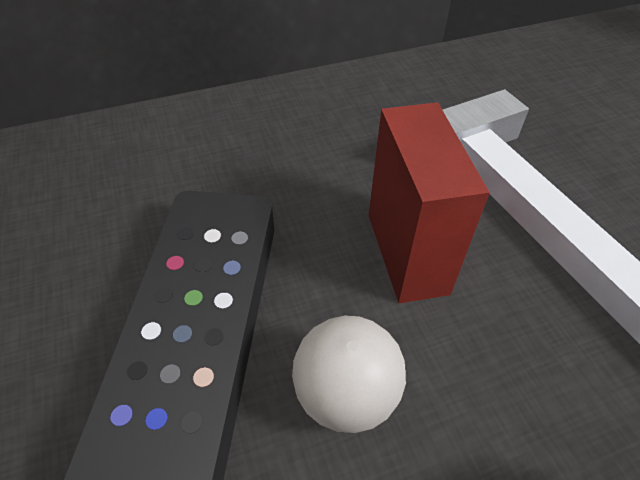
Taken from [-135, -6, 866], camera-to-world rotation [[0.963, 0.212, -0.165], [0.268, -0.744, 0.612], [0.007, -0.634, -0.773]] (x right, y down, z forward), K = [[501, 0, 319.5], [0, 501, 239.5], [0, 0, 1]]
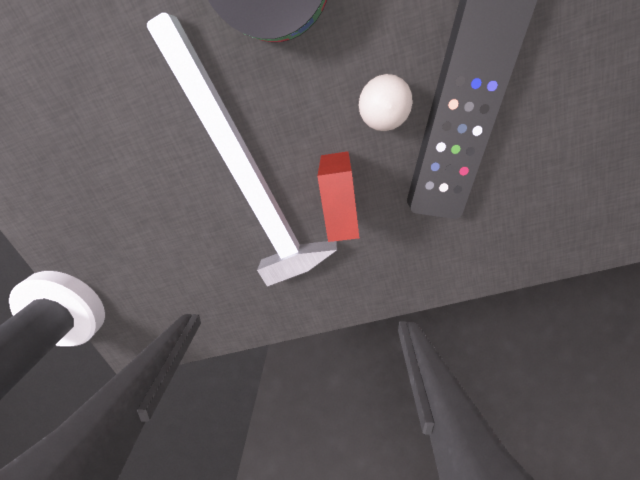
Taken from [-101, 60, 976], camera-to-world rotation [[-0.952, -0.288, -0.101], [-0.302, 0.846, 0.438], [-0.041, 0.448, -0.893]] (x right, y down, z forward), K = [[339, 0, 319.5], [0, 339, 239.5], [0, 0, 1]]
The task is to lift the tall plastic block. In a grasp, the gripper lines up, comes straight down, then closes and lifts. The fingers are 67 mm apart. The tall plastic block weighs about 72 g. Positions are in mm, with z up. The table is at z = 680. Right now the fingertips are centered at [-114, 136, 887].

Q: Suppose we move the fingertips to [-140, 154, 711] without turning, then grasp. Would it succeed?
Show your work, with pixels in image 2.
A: Open fingertips: [303, 205] and [384, 207]
Their height above the table: 31 mm
Way in: clear.
The fingers overlap it by 33 mm from their tips.
Width at the pads: 24 mm
Once gripped, the pads press on it about 10° from head-on.
Weight: about 72 g
Center of mass: [338, 194], 11 mm horizontally from the middle of where it's gripped
The pads can hold that.
Answer: Yes.
